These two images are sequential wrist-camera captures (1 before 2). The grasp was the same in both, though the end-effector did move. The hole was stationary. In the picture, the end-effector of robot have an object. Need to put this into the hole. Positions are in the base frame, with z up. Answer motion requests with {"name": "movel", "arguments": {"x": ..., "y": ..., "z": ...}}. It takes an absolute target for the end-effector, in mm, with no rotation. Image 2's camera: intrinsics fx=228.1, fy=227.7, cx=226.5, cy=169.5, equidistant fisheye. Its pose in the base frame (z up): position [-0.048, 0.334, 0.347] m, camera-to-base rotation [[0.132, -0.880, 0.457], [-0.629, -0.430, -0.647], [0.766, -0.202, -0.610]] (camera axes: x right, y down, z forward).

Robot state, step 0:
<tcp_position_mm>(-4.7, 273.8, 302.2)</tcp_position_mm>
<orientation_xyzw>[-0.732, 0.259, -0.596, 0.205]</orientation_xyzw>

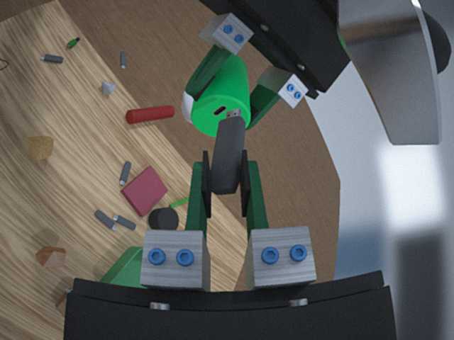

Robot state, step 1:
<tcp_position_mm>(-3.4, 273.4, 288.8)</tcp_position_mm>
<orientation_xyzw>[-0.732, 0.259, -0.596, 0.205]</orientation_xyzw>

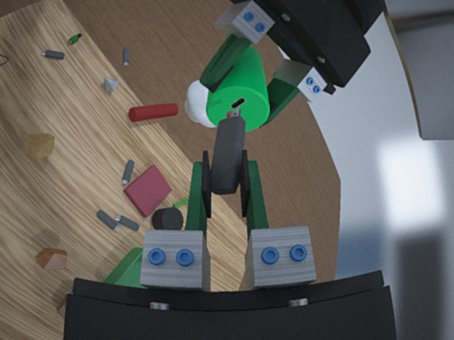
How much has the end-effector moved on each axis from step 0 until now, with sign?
(1.3, -0.4, -13.4)
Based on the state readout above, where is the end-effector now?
(-3.4, 273.4, 288.8)
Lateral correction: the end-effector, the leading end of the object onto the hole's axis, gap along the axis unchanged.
{"name": "movel", "arguments": {"x": -3.4, "y": 270.4, "z": 289.2}}
